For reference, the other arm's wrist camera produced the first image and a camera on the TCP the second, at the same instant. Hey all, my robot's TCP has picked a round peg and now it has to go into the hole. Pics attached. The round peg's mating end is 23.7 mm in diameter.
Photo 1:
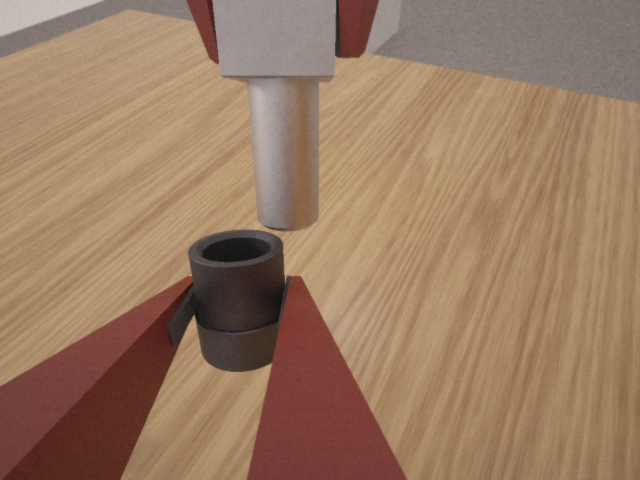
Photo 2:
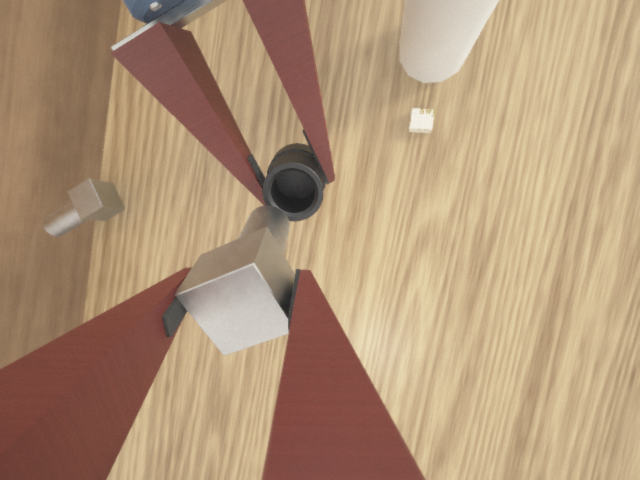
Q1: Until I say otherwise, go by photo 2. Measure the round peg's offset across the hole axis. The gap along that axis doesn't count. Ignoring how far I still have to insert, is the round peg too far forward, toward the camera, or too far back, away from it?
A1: It's too far back.
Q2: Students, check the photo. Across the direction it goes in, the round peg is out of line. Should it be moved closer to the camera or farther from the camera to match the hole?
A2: Closer
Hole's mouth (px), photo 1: (236,245)
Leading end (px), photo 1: (288,222)
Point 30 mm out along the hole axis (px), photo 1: (227,163)
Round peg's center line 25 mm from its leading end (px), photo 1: (286,156)
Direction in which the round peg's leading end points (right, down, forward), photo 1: [0.00, 0.91, 0.41]
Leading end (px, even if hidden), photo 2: (269,223)
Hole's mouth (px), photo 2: (292,193)
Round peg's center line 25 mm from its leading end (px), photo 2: (262,244)
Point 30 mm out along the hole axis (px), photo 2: (287,214)
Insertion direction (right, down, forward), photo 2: [0.02, -0.48, 0.88]
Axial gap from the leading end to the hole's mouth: 5.9 mm
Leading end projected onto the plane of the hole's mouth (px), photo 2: (270,219)
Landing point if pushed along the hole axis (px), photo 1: (289,236)
